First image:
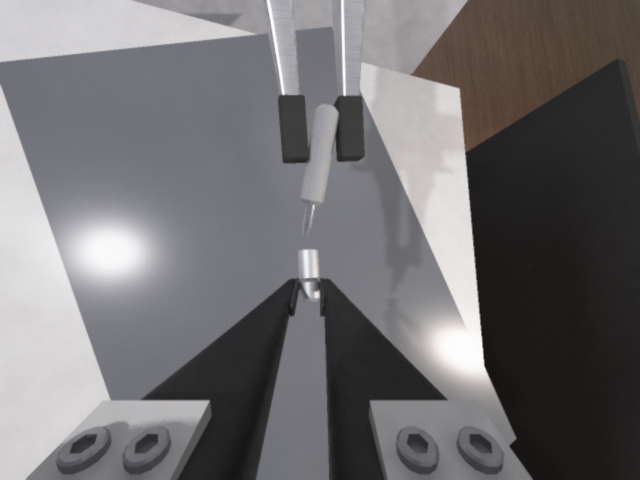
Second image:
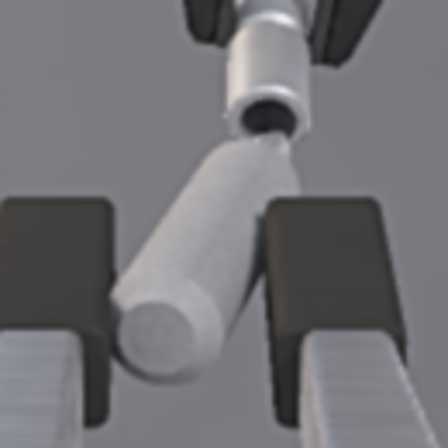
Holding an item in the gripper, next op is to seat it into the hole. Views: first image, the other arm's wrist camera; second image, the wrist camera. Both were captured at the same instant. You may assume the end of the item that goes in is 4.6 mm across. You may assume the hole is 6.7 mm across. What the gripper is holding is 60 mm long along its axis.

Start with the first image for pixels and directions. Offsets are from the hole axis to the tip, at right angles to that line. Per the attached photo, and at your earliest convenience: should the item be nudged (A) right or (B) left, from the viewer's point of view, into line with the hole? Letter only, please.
A

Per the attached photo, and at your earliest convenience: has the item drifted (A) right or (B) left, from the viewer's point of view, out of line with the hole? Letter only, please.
B

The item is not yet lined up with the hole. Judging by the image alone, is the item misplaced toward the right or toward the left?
Toward the left

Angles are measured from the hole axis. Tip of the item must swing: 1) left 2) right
2

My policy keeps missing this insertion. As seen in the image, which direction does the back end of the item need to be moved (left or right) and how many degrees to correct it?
Left, 12.9 degrees

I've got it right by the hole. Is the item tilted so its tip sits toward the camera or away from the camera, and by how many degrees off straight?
Tip away from the camera, 18.9°

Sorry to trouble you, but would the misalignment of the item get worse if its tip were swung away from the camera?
Yes

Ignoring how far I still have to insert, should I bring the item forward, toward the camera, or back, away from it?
I should bring it back.

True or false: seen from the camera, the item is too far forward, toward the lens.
True
